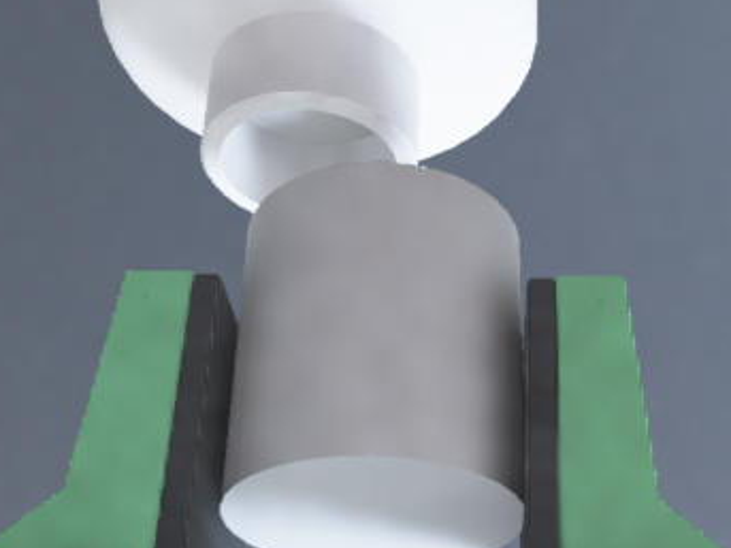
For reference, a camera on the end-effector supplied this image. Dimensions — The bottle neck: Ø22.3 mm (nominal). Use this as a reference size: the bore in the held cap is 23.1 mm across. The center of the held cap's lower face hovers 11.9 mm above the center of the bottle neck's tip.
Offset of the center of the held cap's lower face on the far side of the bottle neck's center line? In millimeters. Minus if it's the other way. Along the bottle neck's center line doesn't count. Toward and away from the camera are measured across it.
-4.8
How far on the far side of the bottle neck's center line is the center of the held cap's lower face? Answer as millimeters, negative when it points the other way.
-4.8
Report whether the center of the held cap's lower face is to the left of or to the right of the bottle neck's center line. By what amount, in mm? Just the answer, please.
Right, 7.9 mm
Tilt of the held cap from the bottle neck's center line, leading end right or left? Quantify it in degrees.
Left, 1°
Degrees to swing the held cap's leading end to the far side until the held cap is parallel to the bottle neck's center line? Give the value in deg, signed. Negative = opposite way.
-1
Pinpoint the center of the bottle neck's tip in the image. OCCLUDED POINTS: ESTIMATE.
(309, 167)
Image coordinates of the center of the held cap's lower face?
(384, 244)
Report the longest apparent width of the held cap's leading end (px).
271 px
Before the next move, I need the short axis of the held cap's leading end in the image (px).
154 px
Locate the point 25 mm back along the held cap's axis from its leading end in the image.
(375, 484)
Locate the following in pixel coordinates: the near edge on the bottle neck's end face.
(311, 99)
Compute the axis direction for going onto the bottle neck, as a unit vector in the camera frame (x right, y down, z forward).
[0.01, -0.89, 0.45]
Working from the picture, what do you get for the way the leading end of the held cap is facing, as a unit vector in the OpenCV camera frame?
[0.00, -0.88, 0.47]
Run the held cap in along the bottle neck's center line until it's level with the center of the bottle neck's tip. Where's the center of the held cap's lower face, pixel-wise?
(389, 145)
